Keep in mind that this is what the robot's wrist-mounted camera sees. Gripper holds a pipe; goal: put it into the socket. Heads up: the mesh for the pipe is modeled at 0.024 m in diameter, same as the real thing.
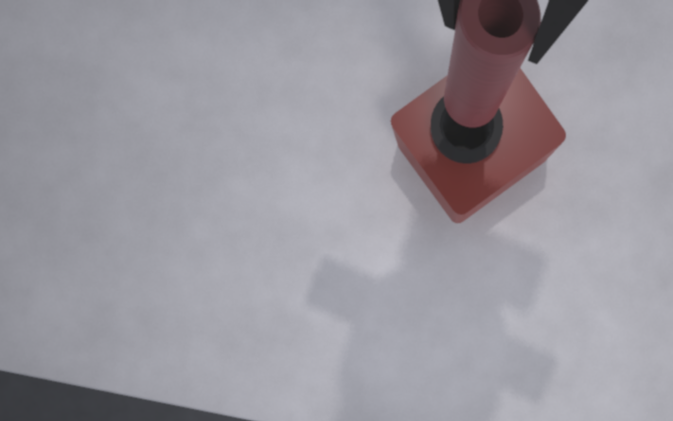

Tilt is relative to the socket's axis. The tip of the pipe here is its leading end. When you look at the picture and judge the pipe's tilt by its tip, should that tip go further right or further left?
The tip should go further right.
